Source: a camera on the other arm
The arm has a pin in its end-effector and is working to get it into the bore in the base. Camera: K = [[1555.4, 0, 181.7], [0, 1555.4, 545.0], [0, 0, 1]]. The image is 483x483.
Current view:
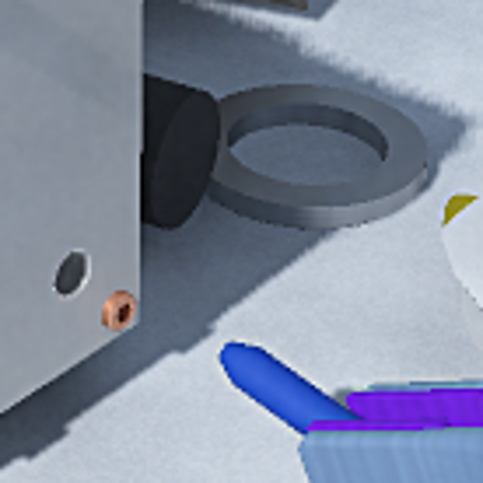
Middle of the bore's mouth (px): (73, 275)
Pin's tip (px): (225, 350)
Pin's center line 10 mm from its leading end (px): (286, 394)
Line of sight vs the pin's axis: 71 degrees
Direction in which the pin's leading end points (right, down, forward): [-0.76, -0.59, 0.27]
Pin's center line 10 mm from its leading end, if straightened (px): (287, 383)
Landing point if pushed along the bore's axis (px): (84, 275)
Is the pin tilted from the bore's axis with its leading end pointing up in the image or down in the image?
Up
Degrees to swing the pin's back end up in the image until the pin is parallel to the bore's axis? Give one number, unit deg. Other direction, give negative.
7
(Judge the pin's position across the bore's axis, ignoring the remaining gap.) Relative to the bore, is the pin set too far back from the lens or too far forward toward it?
Too far back from the lens, 2 mm.
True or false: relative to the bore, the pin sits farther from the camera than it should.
True
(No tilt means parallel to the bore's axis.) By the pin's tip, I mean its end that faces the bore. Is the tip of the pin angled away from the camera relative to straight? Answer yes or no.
no
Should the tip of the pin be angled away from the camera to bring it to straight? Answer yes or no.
yes
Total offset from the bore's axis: 2 mm
